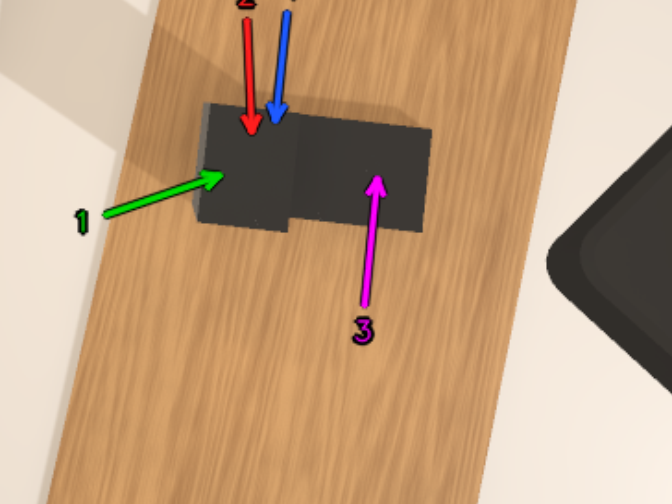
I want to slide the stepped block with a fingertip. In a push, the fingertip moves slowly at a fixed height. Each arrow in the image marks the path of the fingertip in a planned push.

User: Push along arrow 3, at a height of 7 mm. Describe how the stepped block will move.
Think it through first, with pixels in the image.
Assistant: The push goes from (364, 304) to (377, 179).
In the image, it goes mostly up.
The center of mass is at (269, 164). Projected to the push's height, it's at (265, 161).
The push's line passes right of the center of mass.
Pushing up, right of the center of mass, turns it counterclockwise.
Answer: It slides, and turns counterclockwise by about 25° (seen from above).
